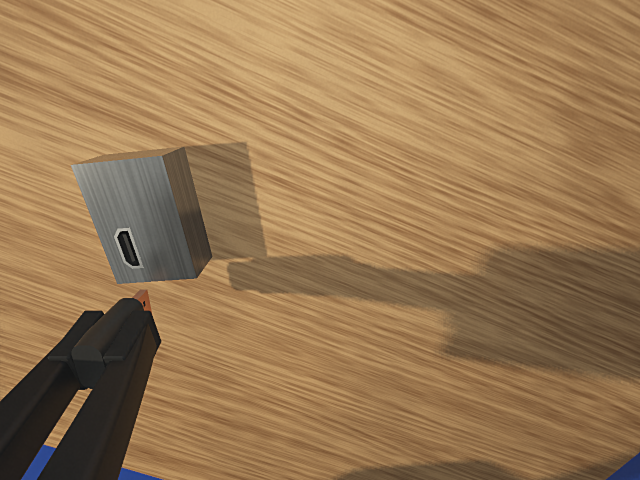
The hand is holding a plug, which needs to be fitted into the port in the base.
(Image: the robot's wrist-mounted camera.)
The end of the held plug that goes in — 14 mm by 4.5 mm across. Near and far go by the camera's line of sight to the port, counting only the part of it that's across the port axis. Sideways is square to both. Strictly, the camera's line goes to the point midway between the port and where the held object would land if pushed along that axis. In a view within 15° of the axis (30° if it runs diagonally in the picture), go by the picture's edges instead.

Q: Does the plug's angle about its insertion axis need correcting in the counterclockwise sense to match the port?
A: Yes.

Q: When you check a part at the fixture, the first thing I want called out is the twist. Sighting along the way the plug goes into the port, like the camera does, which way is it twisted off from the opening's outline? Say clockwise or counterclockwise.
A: clockwise

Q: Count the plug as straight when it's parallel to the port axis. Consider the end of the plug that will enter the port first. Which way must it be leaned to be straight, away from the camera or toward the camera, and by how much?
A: Toward the camera, 4°

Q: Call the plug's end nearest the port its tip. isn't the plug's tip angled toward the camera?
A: no

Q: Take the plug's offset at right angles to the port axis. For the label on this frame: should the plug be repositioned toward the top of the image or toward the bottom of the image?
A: Top

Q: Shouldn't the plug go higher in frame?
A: Yes

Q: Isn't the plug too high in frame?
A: No
